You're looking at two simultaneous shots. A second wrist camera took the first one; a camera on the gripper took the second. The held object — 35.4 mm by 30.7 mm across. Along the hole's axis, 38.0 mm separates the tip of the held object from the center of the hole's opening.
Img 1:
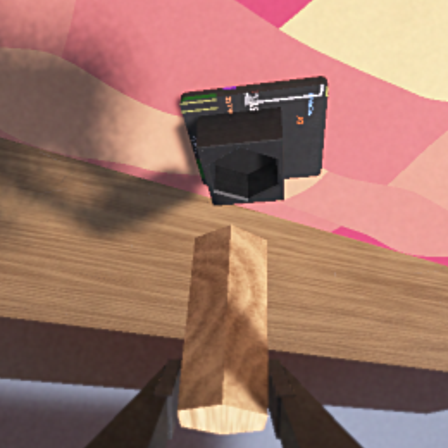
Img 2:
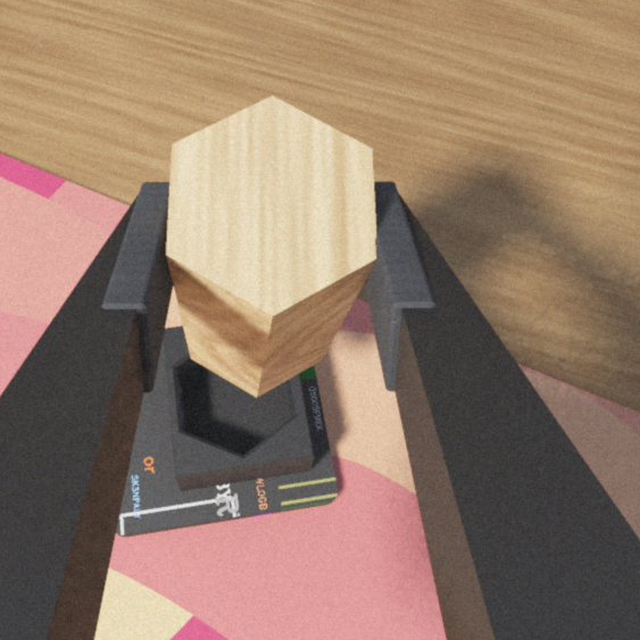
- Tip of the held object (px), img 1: [230, 252]
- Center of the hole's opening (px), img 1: [244, 176]
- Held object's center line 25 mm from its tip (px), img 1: [228, 299]
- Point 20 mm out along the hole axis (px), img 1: [244, 212]
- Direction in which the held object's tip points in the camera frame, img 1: [0.04, -0.86, 0.52]
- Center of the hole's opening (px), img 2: [235, 389]
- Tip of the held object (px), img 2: [257, 321]
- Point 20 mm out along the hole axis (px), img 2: [232, 365]
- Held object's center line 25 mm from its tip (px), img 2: [260, 293]
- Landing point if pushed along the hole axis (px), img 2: [257, 373]
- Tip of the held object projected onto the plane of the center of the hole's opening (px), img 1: [230, 182]

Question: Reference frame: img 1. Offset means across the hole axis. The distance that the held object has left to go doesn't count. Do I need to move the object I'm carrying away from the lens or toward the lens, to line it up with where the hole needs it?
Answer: I need to move it toward the lens.

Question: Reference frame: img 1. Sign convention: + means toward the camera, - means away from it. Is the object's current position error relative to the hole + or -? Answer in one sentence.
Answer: The error is -.

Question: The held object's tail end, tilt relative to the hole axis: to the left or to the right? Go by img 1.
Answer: Left

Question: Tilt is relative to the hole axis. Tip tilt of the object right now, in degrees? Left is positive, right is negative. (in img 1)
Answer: -1.7°

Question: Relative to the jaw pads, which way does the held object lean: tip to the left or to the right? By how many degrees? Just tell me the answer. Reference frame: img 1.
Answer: 2.6 deg right

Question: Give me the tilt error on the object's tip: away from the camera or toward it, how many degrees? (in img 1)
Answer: Away from the camera, 8.5°

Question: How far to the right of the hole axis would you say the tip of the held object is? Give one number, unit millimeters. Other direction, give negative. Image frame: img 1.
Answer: -6

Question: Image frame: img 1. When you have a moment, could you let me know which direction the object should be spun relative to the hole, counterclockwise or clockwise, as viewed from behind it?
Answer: Counterclockwise

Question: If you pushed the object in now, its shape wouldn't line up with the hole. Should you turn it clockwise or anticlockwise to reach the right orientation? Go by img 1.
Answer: Turn it anticlockwise.
